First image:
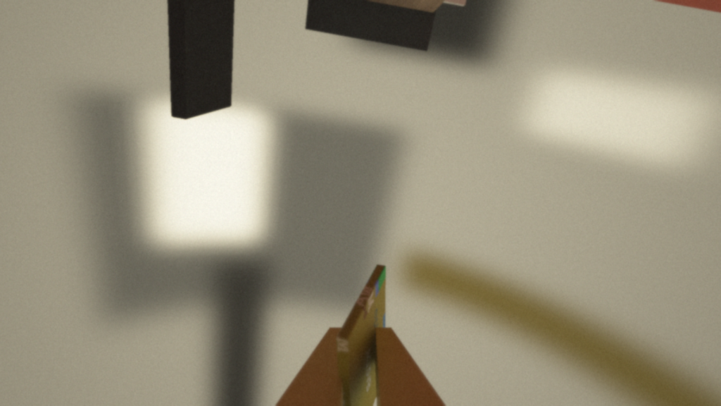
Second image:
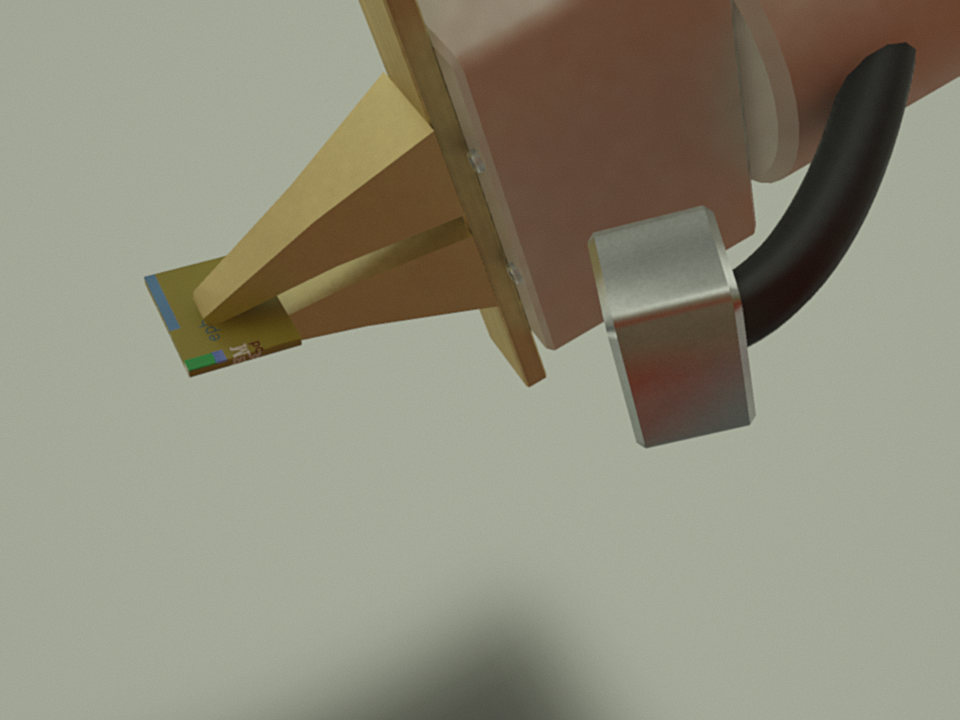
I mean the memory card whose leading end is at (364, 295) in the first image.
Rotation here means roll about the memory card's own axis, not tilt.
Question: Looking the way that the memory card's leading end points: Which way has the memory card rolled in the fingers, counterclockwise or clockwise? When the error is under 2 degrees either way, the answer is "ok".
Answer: counterclockwise
